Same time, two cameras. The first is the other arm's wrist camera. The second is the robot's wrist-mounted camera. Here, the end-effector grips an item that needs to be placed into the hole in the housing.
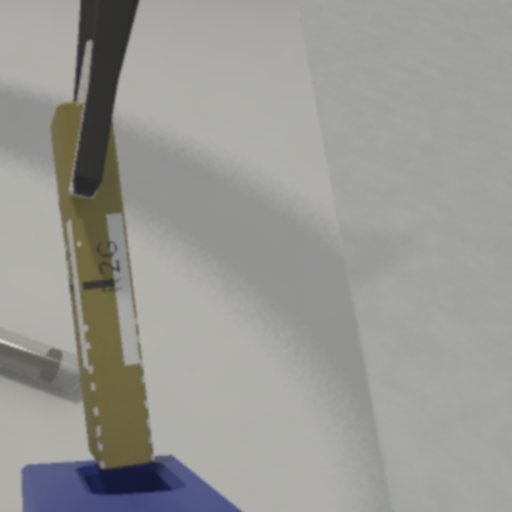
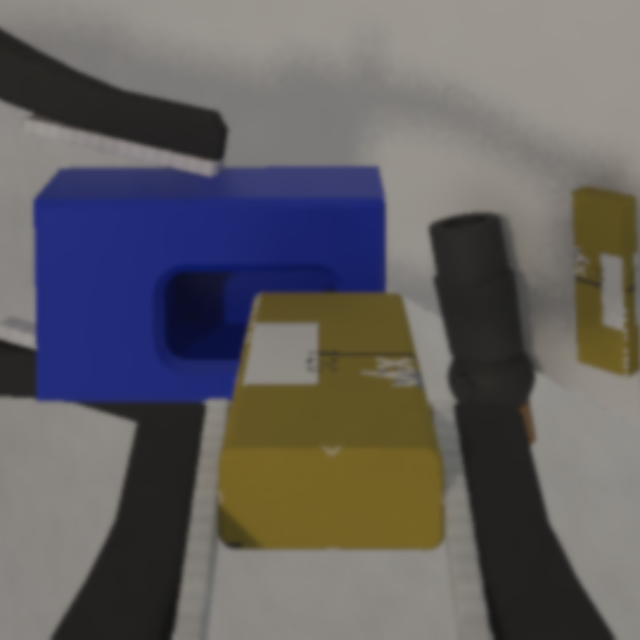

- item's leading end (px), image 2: (328, 325)
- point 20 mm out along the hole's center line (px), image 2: (242, 373)
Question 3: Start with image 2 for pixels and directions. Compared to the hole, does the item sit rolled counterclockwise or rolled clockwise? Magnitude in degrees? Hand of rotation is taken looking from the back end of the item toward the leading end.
0°
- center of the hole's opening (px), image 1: (127, 476)
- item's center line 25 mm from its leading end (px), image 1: (103, 315)
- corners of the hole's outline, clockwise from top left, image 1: (81, 466), (152, 461), (180, 488), (97, 494)
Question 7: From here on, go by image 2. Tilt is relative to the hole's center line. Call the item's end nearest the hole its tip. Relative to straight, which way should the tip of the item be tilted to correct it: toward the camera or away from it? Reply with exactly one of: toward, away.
toward
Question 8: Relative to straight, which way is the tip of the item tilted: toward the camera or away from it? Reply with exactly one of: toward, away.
away
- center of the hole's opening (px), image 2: (250, 319)
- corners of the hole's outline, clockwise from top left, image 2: (162, 274), (336, 273), (337, 363), (163, 364)
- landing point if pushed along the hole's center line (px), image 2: (328, 321)
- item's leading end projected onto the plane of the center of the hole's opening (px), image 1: (120, 465)
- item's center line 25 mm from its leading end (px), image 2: (329, 380)
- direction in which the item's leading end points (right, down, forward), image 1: [0.12, 0.99, -0.04]
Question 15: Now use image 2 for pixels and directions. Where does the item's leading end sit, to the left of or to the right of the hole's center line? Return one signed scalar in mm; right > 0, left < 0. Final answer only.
11
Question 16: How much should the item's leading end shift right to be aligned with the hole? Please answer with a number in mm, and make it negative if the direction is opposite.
-11
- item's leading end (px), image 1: (120, 456)
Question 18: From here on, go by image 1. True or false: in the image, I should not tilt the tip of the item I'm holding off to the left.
False
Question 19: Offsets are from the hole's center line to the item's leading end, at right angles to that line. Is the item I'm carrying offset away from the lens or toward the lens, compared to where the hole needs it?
It's offset away from the lens.
